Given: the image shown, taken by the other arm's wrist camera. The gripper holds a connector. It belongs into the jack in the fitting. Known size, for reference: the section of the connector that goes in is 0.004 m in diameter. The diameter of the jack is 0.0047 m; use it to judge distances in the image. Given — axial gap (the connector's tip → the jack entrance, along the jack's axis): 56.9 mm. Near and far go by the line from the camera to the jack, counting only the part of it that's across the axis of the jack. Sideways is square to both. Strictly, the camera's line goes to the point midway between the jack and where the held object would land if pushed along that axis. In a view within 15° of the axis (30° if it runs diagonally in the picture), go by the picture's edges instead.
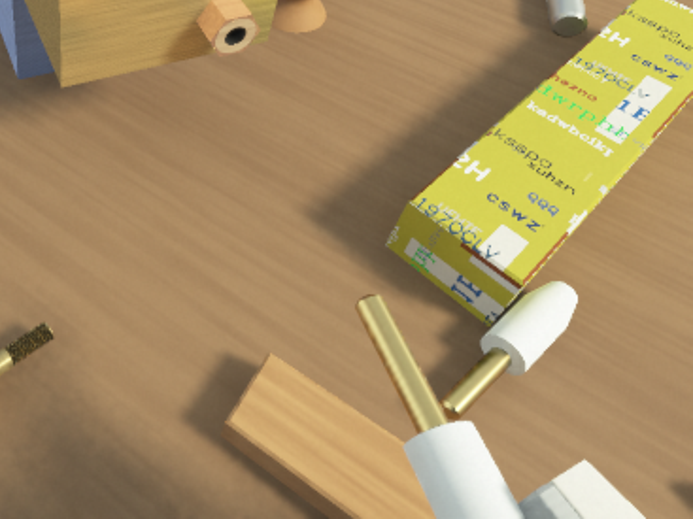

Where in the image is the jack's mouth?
(235, 36)
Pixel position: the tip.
(367, 299)
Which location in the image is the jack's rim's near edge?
(231, 29)
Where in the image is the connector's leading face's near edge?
(364, 295)
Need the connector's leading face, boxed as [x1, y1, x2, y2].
[357, 293, 377, 304]
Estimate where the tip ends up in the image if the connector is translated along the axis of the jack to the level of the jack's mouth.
(194, 38)
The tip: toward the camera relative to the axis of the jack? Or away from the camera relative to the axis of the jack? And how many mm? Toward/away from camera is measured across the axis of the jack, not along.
toward, 6 mm
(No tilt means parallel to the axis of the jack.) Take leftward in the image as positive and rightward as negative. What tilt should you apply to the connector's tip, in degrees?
6°
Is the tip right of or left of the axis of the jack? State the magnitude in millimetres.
left, 7 mm
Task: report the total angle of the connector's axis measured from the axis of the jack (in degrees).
7°
